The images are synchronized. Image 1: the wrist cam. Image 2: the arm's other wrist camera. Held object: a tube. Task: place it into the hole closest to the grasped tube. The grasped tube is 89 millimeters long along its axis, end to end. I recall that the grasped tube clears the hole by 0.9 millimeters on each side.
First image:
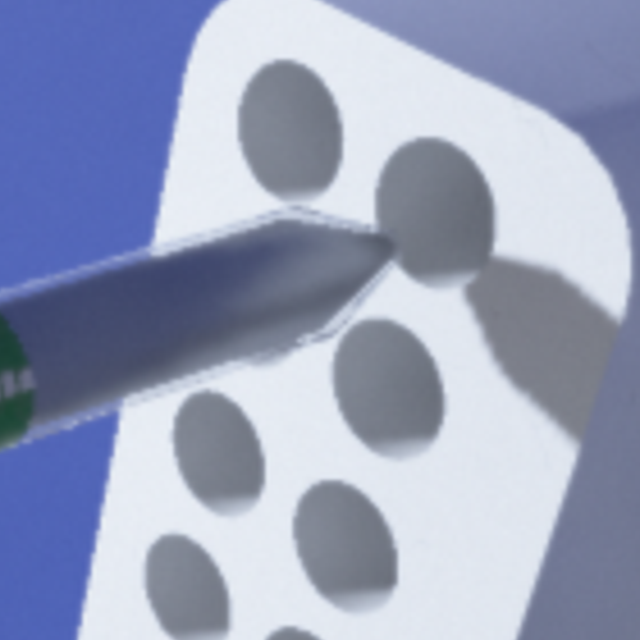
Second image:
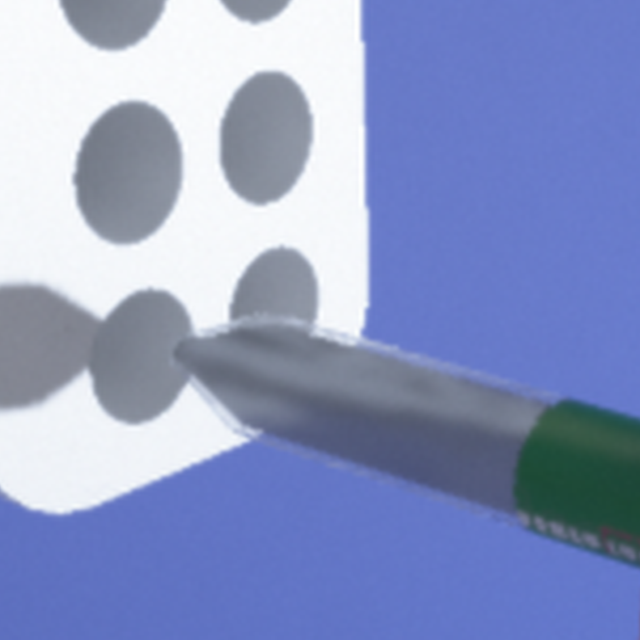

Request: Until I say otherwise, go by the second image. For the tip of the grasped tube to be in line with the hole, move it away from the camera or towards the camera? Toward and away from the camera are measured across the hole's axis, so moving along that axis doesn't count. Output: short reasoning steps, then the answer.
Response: The second image: tip at x=178, y=349, hole at x=144, y=356
The first image: tip at x=390, y=246, hole at x=433, y=214
Let g be the gap along the axis, d the offset away from the second image's camera, and s the offset downward in the second image
s ≈ -1.6 mm
In the second image it looks 2.8 mm out along the axis: 0.72 g + 0.69 d = 2.8
In the first image it looks 1.7 mm across the axis (down is positive): -0.91 d - 0.42 s = 1.7
Solving: g = 5.0 mm, d = -1.1 mm
Answer: away
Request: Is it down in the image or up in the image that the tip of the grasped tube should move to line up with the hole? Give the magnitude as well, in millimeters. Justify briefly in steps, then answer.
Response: Tip at x=178, y=349, hole at x=144, y=356
Gap along the axis ≈ 5.0 mm
Pushed straight in, it lands at x=140, y=338
Its miss has a component of 16.3 px up in the image
Scale that way ≈ 10.43 px/mm
Offset = 16.3 / 10.43 = 1.6 mm
Answer: 1.6 mm down
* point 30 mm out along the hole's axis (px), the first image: x=170, y=287
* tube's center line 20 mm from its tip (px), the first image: x=220, y=300
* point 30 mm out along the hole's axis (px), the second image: x=387, y=430
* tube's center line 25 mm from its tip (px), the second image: x=379, y=412
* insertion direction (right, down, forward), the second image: [-0.85, -0.26, 0.46]
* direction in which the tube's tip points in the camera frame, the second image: [-0.83, -0.27, 0.48]
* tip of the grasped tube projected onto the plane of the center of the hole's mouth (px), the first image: x=431, y=235
